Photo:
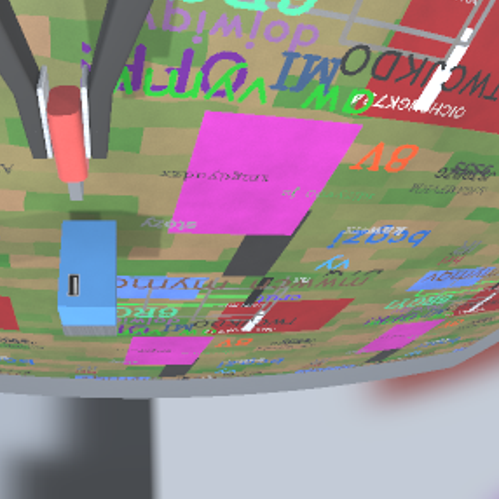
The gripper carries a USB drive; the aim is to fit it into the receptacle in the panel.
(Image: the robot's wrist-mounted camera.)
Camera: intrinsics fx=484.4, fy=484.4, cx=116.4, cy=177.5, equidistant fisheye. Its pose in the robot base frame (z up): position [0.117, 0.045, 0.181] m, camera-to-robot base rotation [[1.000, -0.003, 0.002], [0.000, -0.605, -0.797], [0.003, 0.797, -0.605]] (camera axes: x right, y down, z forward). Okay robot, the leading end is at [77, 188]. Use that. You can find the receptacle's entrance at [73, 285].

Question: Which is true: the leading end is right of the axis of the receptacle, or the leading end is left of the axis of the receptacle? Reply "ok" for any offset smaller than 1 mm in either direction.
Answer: right

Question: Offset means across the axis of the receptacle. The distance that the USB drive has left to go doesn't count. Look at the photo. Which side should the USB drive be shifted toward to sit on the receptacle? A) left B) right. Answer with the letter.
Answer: A

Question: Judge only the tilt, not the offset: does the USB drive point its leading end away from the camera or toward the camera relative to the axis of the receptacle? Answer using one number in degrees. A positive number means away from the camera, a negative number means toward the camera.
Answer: -2.6

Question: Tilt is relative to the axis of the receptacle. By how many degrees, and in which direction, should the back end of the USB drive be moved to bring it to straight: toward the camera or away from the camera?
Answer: 2.6°, toward the camera

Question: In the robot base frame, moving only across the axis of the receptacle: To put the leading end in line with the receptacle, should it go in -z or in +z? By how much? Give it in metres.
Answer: -z, 0.0015 m

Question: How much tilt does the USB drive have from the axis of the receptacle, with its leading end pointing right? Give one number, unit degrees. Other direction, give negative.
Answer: 1.8

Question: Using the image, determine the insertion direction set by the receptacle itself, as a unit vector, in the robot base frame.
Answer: [0.00, -1.00, 0.00]

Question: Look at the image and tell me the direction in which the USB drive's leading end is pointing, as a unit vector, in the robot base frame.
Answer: [0.04, -1.00, 0.04]

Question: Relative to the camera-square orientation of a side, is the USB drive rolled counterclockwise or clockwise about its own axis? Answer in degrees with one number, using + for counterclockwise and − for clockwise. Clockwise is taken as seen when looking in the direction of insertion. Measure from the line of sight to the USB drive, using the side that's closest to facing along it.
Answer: -10.3

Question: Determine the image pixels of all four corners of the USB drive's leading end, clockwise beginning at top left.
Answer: [72, 175], [84, 175], [83, 201], [70, 201]

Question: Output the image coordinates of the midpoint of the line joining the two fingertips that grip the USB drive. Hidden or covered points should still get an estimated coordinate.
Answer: [70, 146]

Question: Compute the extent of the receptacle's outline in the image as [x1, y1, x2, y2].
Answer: [68, 274, 78, 296]

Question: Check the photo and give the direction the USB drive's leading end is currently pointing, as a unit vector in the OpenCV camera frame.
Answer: [0.04, 0.63, 0.77]

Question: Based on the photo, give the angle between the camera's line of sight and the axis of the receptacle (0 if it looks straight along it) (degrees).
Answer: 25.0 deg

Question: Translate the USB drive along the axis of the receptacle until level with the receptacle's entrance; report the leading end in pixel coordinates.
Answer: [89, 287]
